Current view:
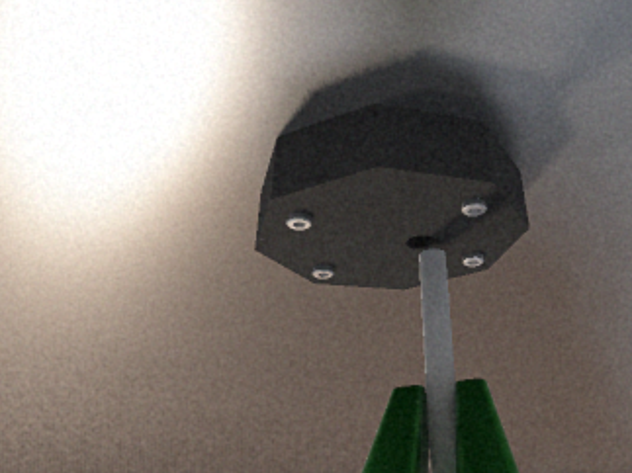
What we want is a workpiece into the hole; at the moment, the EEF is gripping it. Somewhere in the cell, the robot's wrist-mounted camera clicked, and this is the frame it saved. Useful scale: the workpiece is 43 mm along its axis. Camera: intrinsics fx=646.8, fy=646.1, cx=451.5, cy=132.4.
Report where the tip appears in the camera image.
[431, 251]

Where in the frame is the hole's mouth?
[421, 242]

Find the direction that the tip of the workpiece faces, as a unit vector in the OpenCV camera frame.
[-0.08, -0.82, 0.57]

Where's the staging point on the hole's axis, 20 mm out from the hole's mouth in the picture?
[426, 338]

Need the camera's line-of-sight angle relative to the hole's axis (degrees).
65

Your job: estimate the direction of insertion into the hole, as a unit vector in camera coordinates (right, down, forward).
[-0.08, -0.82, 0.57]

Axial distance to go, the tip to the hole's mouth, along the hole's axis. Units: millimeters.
1.7 mm

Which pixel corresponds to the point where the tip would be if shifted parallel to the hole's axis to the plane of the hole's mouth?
[431, 244]

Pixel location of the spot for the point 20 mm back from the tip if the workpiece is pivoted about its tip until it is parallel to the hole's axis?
[438, 347]
